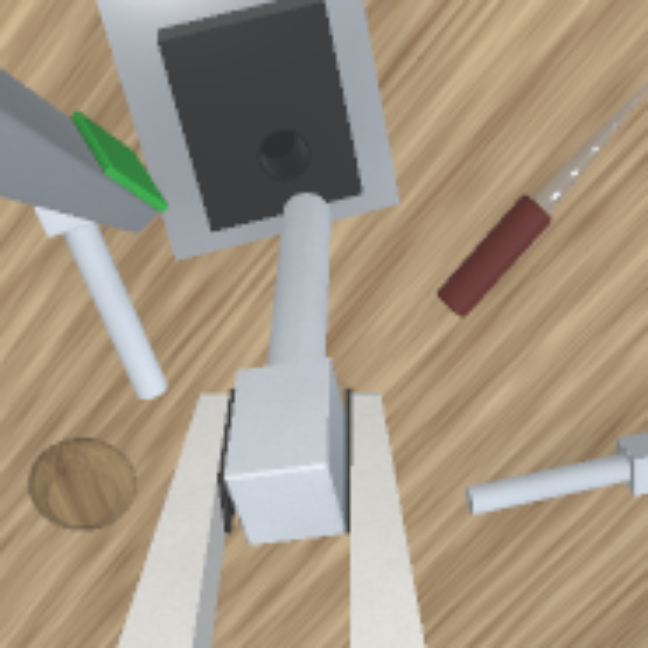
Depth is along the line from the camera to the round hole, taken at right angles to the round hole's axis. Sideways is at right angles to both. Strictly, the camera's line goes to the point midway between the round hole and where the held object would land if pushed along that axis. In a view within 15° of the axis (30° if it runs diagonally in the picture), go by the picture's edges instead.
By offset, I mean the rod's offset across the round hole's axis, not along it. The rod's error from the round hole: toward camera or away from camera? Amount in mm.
Away from camera, 2.3 mm.
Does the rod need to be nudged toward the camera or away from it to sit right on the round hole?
Toward it
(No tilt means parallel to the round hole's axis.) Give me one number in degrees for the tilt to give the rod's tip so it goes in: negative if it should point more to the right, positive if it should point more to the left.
+15°
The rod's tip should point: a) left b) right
a
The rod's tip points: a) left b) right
b
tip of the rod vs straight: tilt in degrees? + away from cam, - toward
-9°
